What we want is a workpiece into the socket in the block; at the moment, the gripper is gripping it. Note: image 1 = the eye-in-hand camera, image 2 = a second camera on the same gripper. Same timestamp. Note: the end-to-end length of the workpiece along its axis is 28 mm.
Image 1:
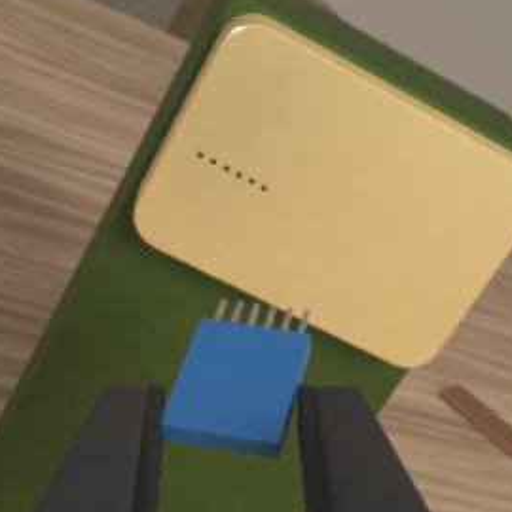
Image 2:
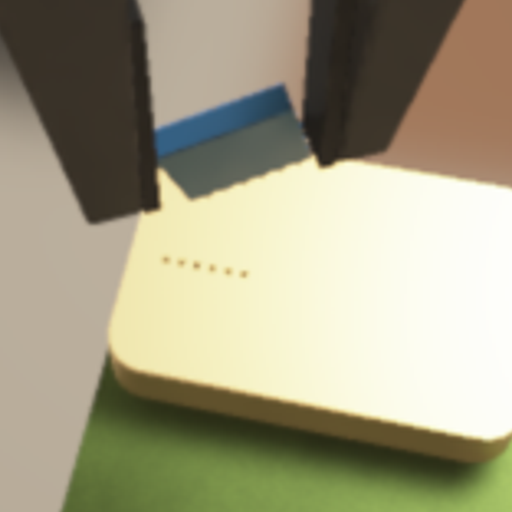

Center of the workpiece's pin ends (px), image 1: (265, 306)
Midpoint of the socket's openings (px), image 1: (232, 172)
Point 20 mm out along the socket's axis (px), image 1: (232, 213)
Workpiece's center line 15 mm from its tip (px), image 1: (241, 375)
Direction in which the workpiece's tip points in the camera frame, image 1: [0.24, -0.68, 0.69]
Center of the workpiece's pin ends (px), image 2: (254, 179)
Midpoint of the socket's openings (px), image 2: (204, 267)
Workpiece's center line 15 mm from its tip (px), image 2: (236, 150)
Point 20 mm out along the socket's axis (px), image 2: (202, 199)
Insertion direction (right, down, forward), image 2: [0.00, 0.55, 0.84]
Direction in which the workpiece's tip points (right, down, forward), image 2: [0.16, 0.23, 0.96]
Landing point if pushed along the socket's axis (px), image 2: (250, 306)
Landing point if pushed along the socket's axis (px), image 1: (259, 219)
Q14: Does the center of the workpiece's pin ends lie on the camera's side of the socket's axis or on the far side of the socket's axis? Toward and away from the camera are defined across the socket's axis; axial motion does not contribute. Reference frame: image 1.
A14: Far side
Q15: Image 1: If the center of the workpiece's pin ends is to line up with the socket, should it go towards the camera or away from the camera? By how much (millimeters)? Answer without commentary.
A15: 9 mm towards
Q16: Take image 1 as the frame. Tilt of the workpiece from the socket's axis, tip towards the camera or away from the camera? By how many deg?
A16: 16° towards
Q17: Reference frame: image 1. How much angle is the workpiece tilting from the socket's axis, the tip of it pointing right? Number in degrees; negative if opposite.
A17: 15
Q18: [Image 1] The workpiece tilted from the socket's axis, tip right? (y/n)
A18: Yes
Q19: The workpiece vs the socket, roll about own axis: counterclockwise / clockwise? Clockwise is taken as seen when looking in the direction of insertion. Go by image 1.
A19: Counterclockwise
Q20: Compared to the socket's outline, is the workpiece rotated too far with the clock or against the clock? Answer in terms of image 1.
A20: against
